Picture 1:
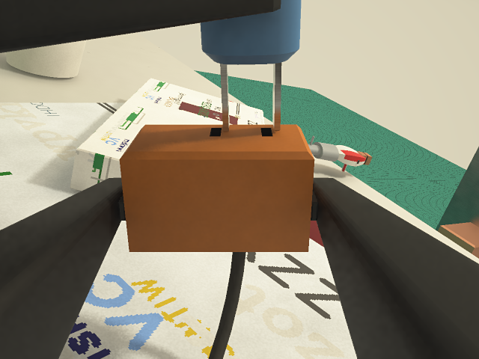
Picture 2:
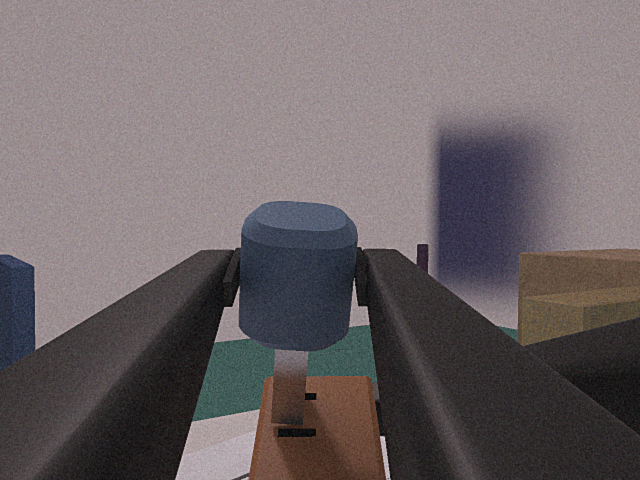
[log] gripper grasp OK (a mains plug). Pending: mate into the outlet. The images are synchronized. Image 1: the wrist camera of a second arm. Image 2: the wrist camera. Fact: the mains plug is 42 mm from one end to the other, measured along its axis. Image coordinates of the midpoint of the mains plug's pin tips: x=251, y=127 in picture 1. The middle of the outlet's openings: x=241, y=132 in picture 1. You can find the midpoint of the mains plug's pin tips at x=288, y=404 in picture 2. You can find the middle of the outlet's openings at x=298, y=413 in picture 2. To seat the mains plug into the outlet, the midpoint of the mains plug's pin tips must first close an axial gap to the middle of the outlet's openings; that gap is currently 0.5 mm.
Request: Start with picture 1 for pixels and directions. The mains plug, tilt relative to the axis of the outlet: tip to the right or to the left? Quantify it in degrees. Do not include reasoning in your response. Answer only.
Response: 1° right
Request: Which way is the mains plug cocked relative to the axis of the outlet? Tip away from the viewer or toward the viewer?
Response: away
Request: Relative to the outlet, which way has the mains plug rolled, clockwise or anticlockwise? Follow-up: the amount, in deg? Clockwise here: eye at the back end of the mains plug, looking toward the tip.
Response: 0°
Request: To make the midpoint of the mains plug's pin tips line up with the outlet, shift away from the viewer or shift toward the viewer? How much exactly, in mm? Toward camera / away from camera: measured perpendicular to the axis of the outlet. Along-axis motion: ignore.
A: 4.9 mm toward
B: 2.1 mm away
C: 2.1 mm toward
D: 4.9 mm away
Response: C
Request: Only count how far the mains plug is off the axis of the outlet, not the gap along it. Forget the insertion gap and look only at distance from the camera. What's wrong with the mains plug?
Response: Too far from the camera.
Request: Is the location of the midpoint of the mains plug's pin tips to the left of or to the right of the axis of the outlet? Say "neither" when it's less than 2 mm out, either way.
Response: right
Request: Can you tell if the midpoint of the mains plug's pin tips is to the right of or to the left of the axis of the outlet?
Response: right
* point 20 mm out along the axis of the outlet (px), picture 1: x=241, y=49
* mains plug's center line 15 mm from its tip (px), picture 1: x=250, y=68
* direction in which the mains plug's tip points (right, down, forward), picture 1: [0.02, 0.89, 0.45]
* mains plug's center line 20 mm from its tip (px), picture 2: x=294, y=318
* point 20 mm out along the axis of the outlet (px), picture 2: x=296, y=325
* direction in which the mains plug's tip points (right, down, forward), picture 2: [-0.07, 0.94, 0.34]
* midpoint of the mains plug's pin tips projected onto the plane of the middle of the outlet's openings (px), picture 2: x=288, y=406
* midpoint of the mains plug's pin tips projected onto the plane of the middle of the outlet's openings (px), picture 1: x=251, y=129
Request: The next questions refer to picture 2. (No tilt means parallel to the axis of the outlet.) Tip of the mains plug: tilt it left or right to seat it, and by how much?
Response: Right by 5°
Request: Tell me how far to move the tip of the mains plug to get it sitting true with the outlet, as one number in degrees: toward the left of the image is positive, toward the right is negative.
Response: -5°
